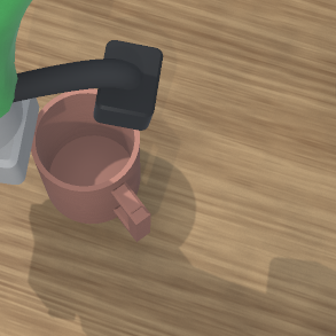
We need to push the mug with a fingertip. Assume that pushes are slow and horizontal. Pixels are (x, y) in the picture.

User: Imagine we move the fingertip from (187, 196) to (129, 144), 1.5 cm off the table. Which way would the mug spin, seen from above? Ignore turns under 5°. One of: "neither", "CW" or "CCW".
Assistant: CCW
